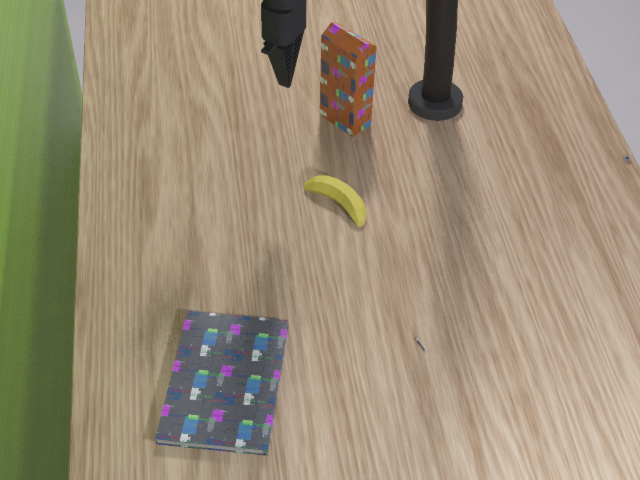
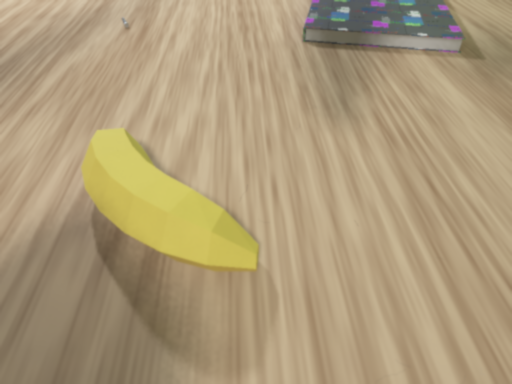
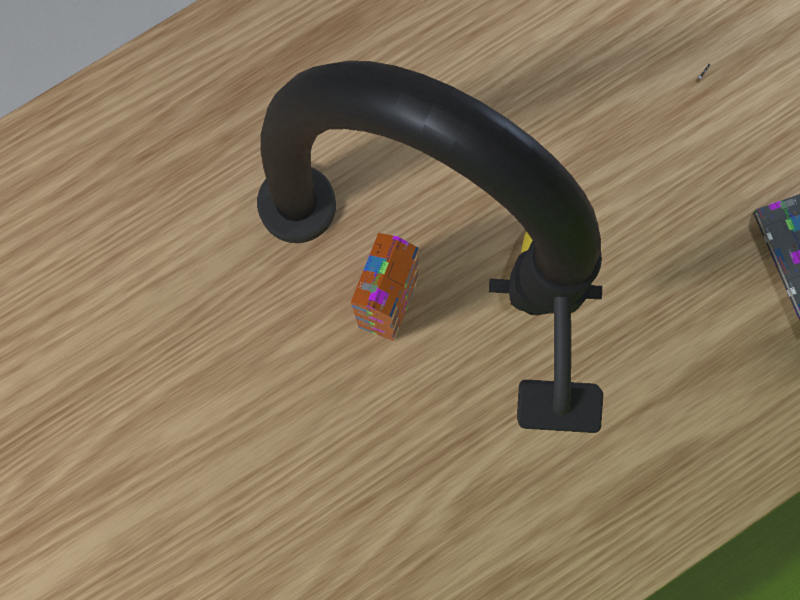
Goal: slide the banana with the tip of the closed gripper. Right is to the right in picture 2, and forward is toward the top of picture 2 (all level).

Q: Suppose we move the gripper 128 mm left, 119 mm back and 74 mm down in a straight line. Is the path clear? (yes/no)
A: no
